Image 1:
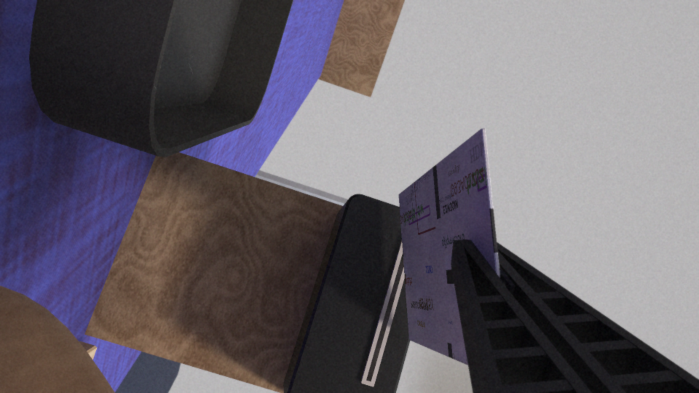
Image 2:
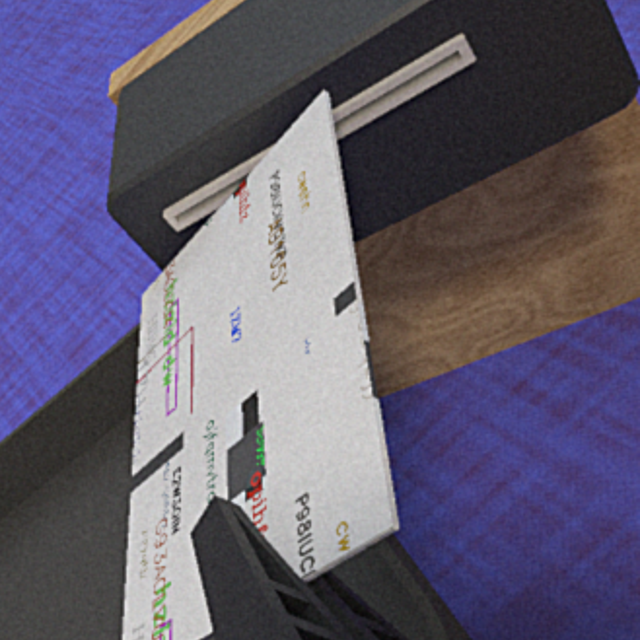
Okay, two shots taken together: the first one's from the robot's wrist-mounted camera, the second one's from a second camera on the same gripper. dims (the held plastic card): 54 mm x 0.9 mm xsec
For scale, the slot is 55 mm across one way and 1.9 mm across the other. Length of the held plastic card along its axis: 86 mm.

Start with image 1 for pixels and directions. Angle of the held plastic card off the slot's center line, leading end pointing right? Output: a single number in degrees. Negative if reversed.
0
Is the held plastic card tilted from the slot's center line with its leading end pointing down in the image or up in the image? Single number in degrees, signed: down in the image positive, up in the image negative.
0
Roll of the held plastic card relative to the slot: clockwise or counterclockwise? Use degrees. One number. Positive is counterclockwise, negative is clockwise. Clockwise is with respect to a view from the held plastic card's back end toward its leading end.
+20
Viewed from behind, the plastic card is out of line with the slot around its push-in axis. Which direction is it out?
Counterclockwise
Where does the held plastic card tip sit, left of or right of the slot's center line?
Right
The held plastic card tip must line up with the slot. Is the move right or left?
Left
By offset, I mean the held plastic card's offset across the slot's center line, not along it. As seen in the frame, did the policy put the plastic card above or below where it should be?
Above
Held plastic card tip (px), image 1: [404, 265]
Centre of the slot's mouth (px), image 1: [389, 307]
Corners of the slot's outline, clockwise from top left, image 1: [406, 238], [411, 240], [371, 380], [366, 378]
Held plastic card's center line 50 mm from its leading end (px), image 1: [445, 258]
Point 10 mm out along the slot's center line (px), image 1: [395, 308]
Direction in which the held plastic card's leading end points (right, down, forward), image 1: [-0.12, 0.17, 0.98]
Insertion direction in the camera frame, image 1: [-0.13, 0.17, 0.98]
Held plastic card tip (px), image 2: [224, 204]
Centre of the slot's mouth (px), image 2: [304, 145]
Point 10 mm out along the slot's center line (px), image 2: [308, 178]
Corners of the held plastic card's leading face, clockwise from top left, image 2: [318, 95], [322, 98], [150, 291], [146, 290]
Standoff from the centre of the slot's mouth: 4.4 mm
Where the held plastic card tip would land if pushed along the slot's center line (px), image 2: [224, 190]
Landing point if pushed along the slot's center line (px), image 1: [402, 265]
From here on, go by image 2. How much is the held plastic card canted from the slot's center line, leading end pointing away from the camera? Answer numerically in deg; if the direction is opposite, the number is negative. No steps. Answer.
0
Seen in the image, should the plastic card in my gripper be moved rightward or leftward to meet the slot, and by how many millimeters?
Rightward, 14.6 mm
